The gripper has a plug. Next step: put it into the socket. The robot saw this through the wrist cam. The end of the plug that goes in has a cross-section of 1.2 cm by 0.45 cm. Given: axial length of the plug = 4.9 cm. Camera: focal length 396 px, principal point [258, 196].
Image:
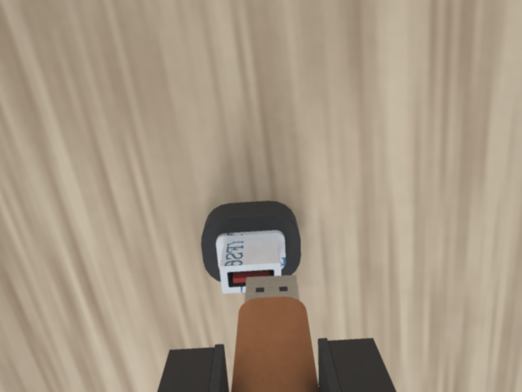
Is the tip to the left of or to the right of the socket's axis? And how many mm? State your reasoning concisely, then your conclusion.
Tip at [271, 283], socket at [251, 278]
Gap along the axis ≈ 7.1 mm
Pushed straight in, it lands at [270, 267]
Its miss has a component of 19.8 px to the right
Scale that way ≈ 3.86 px/mm
Offset = 19.8 / 3.86 = 5.1 mm
Final answer: 5.1 mm right
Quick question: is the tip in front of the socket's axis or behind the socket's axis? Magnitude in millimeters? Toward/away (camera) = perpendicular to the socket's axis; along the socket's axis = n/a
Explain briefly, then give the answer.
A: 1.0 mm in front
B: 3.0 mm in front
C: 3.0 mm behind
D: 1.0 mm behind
Tip at [271, 283], socket at [251, 278]
Gap along the axis ≈ 7.1 mm
Pushed straight in, it lands at [270, 267]
Its miss has a component of 10.0 px toward the viewer
Scale that way ≈ 3.32 px/mm
Offset = 10.0 / 3.32 = 3.0 mm
Final answer: B
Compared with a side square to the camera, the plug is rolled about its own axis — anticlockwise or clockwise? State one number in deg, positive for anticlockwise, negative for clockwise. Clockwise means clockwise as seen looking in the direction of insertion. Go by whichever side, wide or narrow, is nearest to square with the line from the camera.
1
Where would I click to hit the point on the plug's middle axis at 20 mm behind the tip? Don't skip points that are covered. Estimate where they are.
[273, 342]
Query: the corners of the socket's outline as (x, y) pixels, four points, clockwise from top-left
[226, 272], [274, 269], [274, 284], [228, 287]
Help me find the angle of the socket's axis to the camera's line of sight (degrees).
33
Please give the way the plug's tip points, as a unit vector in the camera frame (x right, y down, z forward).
[0.02, -0.37, 0.93]
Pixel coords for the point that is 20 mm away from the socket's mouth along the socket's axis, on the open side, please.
[250, 330]
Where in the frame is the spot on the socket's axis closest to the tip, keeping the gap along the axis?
[251, 294]
